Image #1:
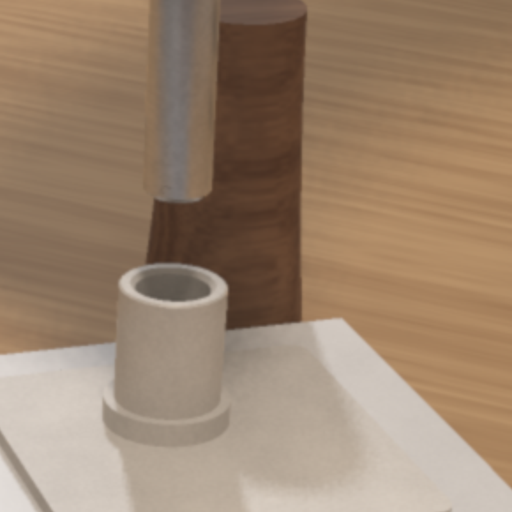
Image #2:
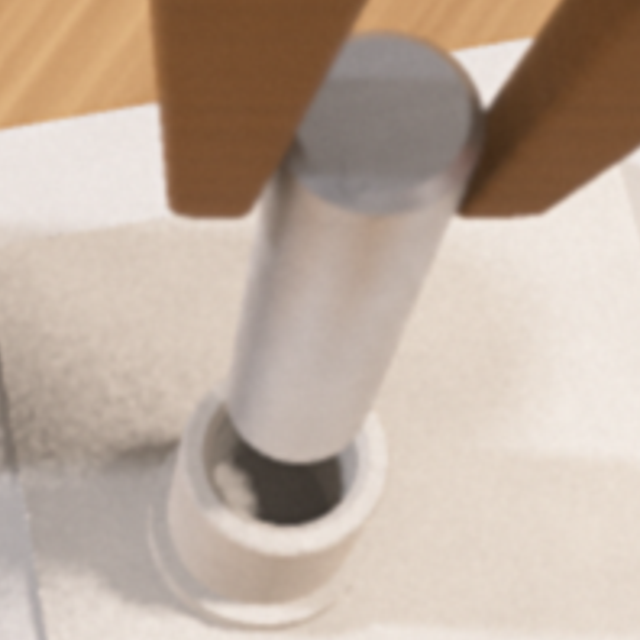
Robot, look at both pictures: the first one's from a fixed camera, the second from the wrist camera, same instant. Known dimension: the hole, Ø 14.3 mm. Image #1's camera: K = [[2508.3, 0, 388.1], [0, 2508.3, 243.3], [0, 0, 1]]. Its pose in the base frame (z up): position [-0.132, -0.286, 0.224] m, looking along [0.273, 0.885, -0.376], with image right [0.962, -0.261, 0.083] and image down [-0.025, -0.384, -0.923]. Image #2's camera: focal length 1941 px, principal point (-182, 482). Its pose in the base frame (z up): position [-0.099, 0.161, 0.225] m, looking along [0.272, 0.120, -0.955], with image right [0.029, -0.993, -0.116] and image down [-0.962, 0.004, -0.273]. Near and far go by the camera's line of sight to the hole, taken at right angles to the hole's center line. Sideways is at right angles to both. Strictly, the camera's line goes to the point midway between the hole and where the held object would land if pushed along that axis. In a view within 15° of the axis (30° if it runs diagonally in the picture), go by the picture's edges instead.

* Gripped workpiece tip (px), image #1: (177, 193)
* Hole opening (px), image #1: (173, 284)
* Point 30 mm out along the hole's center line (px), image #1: (181, 133)
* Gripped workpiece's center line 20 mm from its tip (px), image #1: (181, 89)
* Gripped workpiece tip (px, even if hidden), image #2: (297, 397)
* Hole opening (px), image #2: (285, 454)
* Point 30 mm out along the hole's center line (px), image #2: (326, 351)
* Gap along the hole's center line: 18.0 mm
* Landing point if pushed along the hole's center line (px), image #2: (275, 454)
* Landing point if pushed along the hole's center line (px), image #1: (172, 282)

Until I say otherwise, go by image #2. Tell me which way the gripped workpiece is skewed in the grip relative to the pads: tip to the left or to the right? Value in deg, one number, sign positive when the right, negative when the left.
+8

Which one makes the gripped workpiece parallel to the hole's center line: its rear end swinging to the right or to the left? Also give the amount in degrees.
1° right

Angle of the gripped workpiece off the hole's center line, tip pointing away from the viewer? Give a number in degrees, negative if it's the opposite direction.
+1

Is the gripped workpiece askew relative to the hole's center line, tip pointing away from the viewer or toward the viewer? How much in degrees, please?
1° away
